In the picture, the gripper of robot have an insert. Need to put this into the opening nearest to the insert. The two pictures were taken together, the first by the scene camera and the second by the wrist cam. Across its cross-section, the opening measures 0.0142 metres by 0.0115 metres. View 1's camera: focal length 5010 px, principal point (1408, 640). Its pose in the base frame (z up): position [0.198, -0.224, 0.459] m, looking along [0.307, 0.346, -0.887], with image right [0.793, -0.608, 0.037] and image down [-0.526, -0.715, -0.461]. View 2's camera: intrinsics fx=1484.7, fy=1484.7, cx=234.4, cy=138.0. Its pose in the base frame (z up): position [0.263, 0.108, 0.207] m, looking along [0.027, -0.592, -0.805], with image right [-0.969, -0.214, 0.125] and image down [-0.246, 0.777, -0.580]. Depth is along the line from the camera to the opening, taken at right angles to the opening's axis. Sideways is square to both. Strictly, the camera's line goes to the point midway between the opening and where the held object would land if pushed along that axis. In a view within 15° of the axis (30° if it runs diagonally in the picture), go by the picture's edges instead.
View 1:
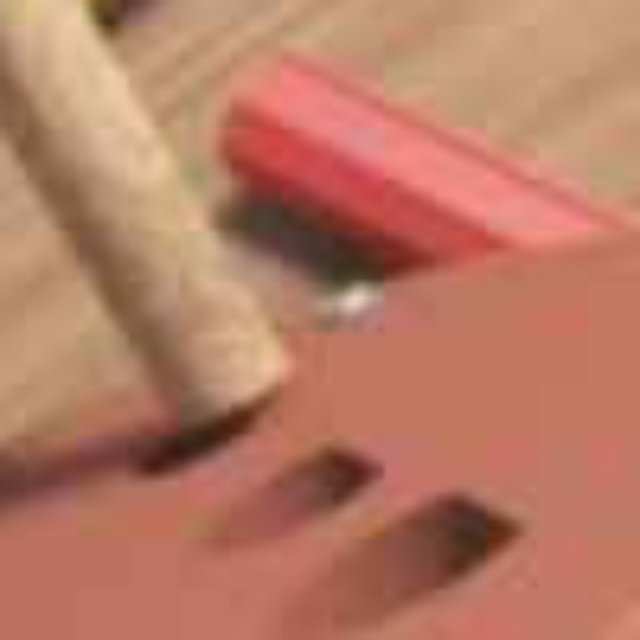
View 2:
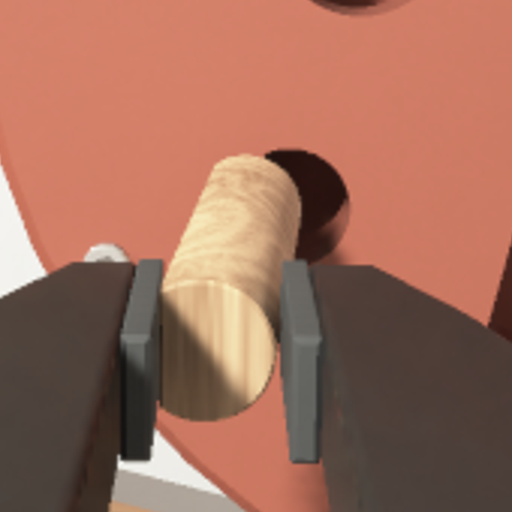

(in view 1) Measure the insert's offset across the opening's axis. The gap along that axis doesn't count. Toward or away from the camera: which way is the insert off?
Away from the camera
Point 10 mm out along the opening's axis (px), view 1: (147, 343)
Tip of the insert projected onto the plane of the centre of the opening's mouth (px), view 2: (247, 205)
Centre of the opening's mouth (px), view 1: (203, 438)
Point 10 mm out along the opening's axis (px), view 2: (287, 225)
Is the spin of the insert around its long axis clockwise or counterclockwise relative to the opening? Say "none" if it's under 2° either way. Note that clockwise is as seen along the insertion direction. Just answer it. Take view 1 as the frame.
Counterclockwise
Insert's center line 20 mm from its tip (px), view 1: (125, 200)
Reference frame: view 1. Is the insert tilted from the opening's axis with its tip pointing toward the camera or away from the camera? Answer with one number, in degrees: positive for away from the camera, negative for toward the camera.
-4
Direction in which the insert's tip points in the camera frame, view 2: [0.09, -0.21, 0.97]
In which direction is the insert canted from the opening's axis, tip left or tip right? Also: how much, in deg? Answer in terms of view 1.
0°
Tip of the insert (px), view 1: (238, 394)
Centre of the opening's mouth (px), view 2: (289, 208)
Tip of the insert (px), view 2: (246, 208)
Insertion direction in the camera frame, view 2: [0.06, -0.14, 0.99]
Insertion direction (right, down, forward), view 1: [0.41, 0.83, 0.38]
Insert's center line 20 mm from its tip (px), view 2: (231, 257)
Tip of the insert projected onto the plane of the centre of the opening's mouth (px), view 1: (247, 409)
